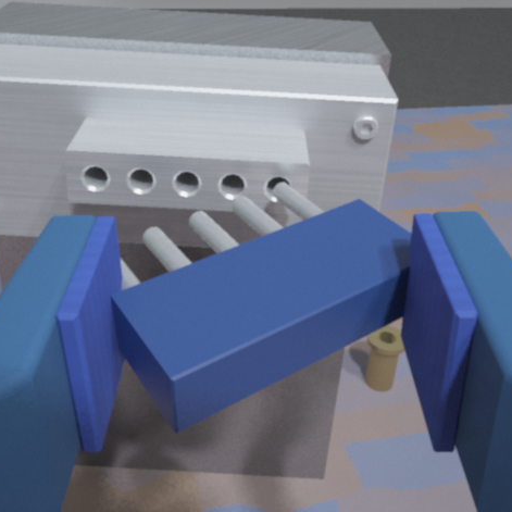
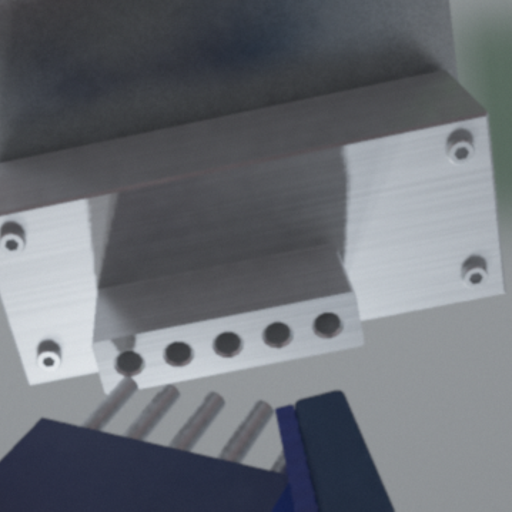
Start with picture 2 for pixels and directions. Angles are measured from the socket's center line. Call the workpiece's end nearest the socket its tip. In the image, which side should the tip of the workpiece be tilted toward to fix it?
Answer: Left

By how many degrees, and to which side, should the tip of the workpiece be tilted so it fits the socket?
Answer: 34.1° to the left

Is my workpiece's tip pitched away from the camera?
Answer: No.

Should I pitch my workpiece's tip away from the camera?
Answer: Yes.

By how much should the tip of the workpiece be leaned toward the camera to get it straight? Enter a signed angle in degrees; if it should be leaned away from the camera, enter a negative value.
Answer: -1.7°

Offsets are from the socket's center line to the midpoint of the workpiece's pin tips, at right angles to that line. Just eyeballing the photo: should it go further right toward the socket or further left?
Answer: It should go further right.

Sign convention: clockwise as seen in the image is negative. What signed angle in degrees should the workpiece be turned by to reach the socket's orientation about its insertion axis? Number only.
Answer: -4.5

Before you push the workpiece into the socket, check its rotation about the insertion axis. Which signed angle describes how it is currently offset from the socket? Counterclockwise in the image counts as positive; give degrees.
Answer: +4.5°

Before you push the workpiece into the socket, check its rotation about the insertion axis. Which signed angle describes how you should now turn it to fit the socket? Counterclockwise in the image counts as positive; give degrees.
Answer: -4.5°
